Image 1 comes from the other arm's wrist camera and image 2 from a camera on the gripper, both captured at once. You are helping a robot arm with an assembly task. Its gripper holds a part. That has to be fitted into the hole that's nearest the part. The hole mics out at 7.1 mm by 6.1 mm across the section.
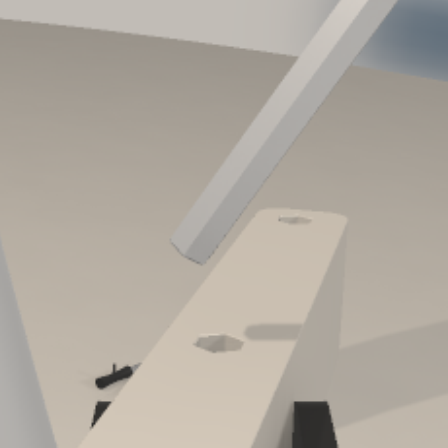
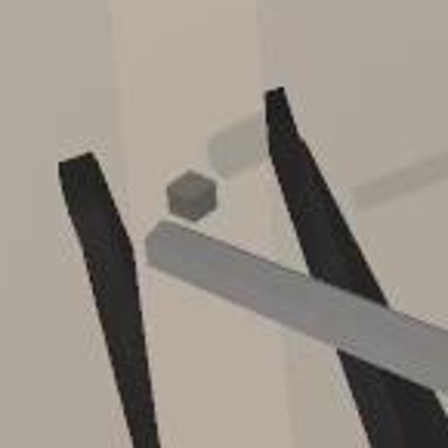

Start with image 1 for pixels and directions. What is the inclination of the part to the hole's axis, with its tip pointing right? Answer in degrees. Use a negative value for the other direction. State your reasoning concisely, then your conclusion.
Tip at (188, 251)
30 mm back along its center line: (321, 65)
If it were straight, that would be at (192, 21)
The difference has a component of 130.3 px right
At about 8.14 px/mm, that's 130.3 / 8.14 = 16.0 mm
Its rear end leans asin(16.0 / 30) = 32° that way, so its tip points left
Answer: -32
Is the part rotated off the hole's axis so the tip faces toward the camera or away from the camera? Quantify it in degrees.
6° away
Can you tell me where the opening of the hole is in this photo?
(219, 342)
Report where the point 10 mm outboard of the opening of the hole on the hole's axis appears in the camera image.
(221, 271)
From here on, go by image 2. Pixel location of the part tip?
(162, 244)
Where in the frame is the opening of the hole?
(192, 197)
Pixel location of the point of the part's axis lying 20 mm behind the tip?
(268, 288)
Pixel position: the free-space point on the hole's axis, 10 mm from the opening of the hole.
(198, 229)
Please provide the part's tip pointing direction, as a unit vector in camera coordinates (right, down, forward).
[-0.76, -0.27, 0.59]
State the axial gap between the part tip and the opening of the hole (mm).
12.5
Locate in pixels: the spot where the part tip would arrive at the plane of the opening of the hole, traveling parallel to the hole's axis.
(157, 203)
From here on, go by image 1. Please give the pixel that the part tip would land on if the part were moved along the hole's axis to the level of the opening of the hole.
(186, 339)
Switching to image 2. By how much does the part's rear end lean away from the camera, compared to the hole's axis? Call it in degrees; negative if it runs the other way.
-1
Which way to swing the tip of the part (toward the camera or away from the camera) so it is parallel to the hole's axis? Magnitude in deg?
1° toward
